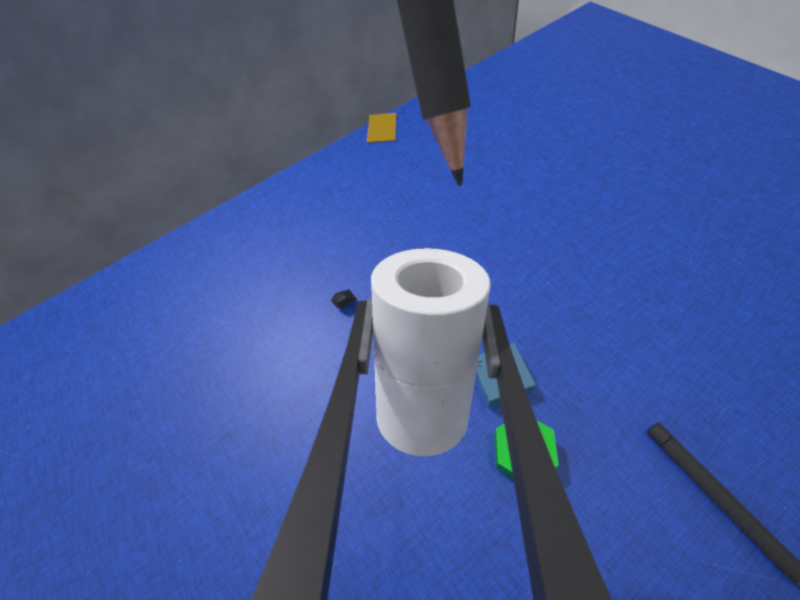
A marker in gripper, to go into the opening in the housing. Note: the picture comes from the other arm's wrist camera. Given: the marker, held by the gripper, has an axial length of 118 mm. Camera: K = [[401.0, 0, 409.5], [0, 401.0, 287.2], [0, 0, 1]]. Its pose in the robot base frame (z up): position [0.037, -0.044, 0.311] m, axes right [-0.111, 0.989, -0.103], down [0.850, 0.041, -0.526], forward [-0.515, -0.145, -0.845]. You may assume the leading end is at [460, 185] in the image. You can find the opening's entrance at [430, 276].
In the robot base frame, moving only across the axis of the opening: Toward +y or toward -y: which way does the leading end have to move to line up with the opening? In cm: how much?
-y, 0.55 cm
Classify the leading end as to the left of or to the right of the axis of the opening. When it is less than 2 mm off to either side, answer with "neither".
Right
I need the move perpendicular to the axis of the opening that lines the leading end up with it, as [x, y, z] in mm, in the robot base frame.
[3.0, -5.5, 1.8]
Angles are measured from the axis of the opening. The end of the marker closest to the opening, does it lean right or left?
It leans right.
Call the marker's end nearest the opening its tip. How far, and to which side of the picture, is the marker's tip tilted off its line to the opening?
16° to the right
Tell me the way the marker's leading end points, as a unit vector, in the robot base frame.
[0.52, 0.21, -0.83]
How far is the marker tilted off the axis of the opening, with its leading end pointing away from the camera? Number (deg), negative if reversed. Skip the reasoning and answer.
-8
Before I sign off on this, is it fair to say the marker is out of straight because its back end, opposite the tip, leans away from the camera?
Yes
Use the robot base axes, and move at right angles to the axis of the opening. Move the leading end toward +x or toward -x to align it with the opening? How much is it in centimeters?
+x, 0.30 cm
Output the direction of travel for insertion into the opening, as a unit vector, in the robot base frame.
[0.41, -0.07, -0.91]
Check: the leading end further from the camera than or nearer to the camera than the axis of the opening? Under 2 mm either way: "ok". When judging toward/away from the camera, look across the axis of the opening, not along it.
Further
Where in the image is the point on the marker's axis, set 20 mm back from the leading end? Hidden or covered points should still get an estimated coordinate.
[443, 96]
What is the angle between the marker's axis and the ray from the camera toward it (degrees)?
79°
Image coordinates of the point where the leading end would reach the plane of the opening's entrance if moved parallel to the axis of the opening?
[451, 271]
